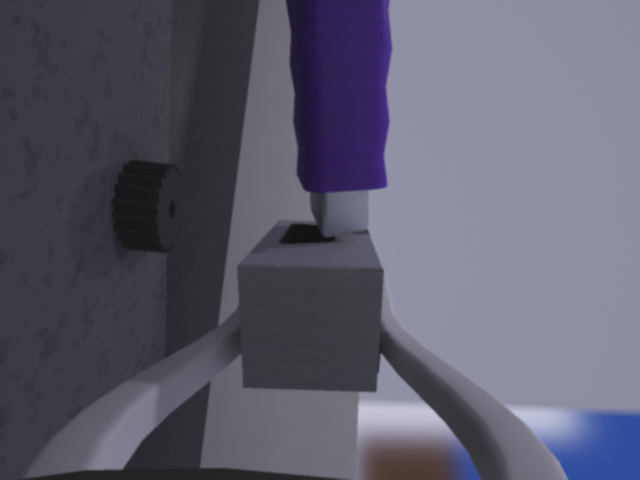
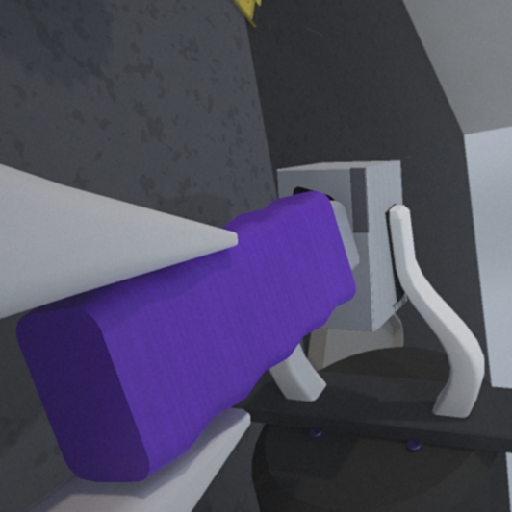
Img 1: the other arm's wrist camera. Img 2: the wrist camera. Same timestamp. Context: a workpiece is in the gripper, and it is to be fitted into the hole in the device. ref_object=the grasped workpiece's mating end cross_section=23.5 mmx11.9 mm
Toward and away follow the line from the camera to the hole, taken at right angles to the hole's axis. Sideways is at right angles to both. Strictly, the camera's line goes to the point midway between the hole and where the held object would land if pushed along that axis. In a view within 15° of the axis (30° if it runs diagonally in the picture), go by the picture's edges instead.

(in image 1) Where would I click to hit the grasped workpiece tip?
(338, 221)
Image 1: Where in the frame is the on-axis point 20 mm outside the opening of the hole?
(310, 154)
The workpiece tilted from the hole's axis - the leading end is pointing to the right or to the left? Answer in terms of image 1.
right
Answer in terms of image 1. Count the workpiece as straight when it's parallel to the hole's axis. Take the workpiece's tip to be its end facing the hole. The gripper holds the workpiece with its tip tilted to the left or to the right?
The tip is tilted to the right.
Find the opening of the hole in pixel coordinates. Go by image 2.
(316, 230)
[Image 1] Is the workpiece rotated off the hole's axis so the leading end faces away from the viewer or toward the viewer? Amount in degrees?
away, 7°
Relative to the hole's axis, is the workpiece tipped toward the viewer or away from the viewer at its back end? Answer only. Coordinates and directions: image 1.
toward
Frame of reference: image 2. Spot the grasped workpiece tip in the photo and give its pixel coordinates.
(333, 235)
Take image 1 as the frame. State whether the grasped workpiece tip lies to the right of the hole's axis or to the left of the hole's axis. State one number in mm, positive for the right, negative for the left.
7
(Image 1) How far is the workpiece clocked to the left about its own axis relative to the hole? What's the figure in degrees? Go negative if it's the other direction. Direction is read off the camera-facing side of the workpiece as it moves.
-11
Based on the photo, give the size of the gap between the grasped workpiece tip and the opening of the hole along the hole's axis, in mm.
3 mm
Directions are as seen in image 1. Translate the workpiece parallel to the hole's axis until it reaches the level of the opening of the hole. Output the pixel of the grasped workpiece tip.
(337, 234)
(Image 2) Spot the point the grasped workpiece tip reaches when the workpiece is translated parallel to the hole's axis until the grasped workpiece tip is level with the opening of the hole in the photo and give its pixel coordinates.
(339, 233)
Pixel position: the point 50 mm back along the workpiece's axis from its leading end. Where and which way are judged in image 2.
(192, 327)
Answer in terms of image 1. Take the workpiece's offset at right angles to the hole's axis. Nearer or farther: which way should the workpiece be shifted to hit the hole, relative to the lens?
Farther
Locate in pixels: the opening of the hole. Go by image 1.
(310, 232)
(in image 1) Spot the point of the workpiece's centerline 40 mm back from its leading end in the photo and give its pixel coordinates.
(334, 44)
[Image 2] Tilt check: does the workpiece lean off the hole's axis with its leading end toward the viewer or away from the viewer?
toward
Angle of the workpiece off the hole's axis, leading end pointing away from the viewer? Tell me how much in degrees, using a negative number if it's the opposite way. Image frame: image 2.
-5
